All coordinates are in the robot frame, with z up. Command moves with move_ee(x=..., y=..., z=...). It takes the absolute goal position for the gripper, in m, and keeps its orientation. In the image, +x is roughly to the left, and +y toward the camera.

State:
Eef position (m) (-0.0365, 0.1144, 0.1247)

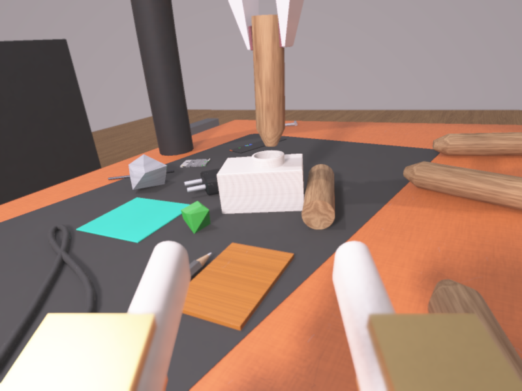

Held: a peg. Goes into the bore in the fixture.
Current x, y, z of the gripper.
(-0.0365, 0.1144, 0.1247)
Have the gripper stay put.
move_ee(x=-0.0365, y=0.1144, z=0.1247)
